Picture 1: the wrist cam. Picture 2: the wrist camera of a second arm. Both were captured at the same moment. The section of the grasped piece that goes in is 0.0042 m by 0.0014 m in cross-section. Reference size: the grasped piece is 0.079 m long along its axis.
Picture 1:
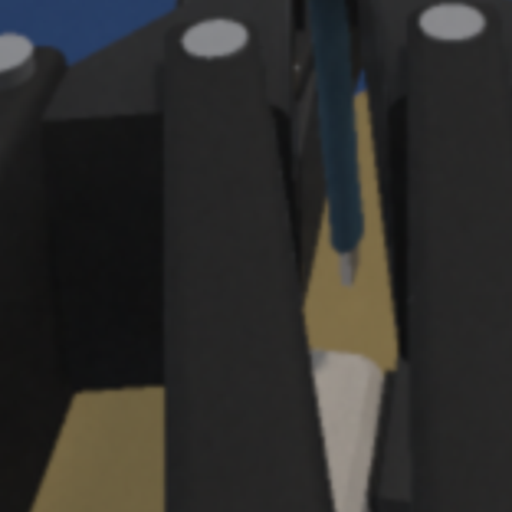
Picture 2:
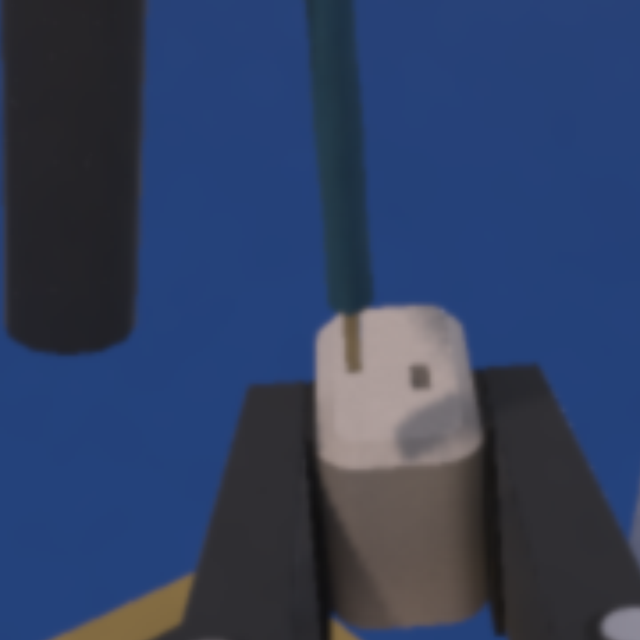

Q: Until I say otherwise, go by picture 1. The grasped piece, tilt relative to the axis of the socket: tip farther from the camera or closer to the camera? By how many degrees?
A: Closer, 1°

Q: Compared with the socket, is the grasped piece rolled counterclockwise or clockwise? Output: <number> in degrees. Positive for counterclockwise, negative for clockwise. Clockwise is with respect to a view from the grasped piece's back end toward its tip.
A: -3

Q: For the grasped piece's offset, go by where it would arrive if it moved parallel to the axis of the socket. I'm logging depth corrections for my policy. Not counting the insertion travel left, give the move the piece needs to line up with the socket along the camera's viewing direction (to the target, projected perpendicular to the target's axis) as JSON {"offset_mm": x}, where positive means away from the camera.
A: {"offset_mm": -11.2}

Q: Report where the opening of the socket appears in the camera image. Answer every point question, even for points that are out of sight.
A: (284, 428)

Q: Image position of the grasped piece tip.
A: (350, 273)

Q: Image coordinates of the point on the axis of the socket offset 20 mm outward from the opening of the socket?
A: (270, 300)

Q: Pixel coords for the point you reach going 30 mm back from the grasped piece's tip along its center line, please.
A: (333, 73)

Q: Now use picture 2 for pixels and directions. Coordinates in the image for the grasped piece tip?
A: (355, 360)

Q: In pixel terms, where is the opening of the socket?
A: (420, 376)

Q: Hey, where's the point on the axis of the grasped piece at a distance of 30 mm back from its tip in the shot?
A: (332, 38)

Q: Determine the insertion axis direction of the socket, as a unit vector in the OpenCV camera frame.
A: [0.06, 0.92, 0.39]

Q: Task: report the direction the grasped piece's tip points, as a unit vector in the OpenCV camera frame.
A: [0.05, 0.91, 0.41]

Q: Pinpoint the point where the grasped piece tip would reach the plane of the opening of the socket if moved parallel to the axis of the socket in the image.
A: (363, 459)

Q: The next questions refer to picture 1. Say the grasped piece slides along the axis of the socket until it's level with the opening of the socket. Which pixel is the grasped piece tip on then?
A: (356, 336)

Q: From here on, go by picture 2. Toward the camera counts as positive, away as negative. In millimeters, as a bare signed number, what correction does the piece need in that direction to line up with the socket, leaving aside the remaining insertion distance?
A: -13.7
